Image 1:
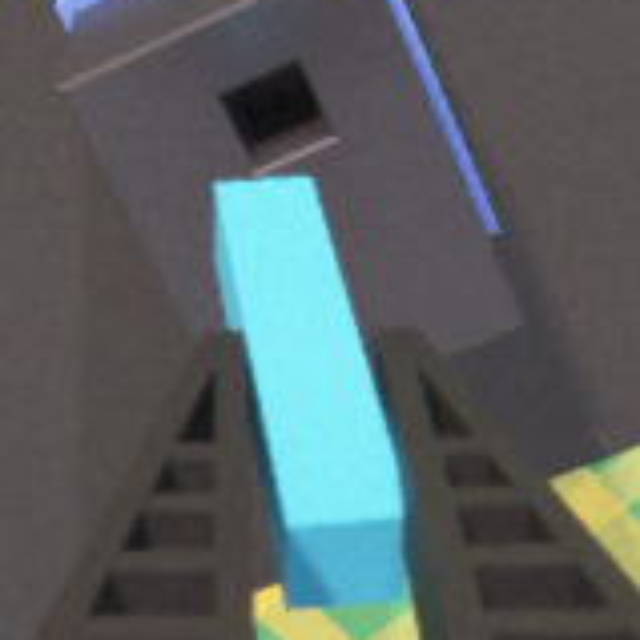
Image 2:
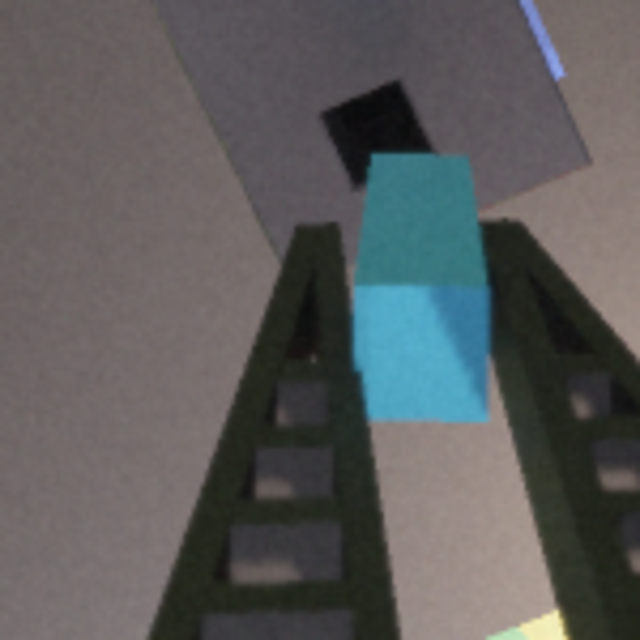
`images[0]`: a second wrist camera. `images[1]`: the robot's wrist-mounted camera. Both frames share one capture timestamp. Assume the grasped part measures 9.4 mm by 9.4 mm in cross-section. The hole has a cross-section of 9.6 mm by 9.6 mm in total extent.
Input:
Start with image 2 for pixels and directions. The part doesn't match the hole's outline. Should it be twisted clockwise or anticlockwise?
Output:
anticlockwise
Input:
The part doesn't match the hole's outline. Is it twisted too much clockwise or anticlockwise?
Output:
clockwise
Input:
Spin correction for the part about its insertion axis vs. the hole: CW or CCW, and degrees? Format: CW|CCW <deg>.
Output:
CCW 23.8
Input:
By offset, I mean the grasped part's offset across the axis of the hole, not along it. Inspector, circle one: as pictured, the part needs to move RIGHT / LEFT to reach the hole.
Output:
Left
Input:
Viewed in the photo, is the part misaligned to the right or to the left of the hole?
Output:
Right
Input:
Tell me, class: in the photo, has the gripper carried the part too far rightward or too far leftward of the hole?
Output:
It has carried it too far rightward.
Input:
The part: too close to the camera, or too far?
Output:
Too close
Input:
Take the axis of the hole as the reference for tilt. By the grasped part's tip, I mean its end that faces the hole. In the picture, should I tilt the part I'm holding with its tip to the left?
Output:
Yes
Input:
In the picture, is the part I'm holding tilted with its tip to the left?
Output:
No
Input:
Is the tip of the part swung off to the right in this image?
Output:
Yes.
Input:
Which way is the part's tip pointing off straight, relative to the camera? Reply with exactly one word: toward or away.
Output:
away
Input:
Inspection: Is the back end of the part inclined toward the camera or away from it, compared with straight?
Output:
The back end is inclined 12.8° toward the camera.
